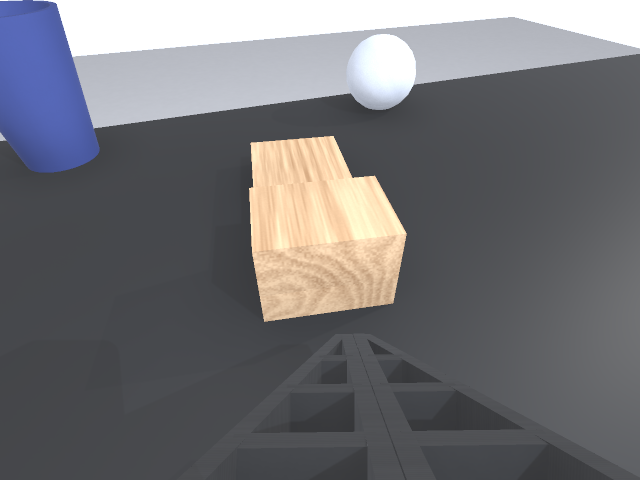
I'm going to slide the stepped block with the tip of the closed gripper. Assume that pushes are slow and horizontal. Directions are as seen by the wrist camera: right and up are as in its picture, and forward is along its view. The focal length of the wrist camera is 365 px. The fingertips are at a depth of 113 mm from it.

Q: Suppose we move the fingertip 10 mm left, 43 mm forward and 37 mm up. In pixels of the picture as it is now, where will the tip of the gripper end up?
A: [320, 236]

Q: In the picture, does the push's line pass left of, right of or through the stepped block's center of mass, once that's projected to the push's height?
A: Through it

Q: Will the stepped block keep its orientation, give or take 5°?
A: Yes
